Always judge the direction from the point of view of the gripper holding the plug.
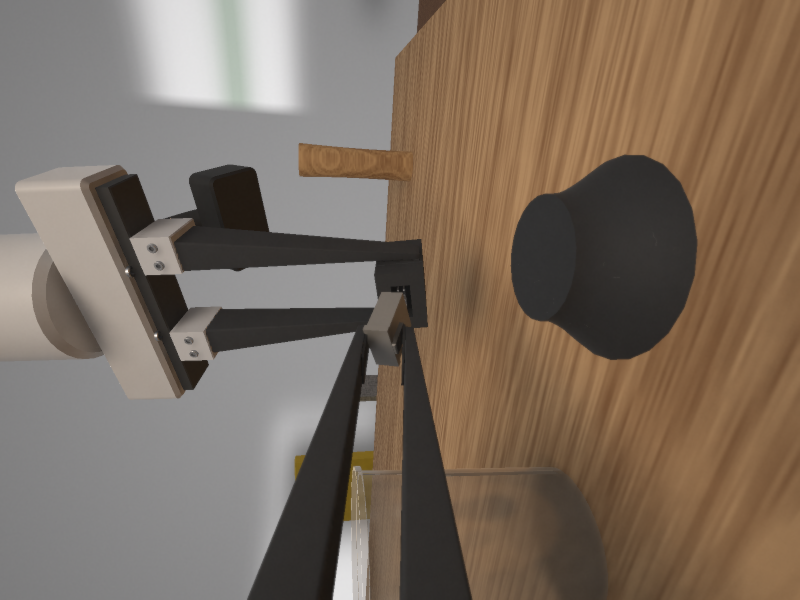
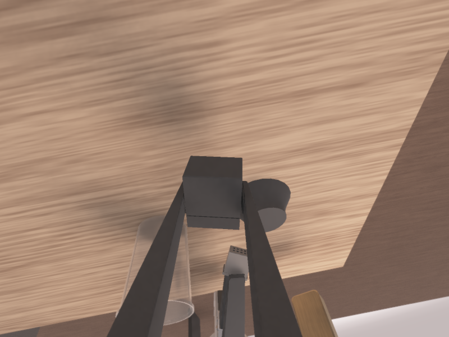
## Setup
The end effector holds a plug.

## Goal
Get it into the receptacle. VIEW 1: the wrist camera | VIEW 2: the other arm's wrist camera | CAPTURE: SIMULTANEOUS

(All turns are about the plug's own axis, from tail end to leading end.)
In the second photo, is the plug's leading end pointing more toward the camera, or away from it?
Toward
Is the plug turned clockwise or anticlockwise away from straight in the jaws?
Anticlockwise
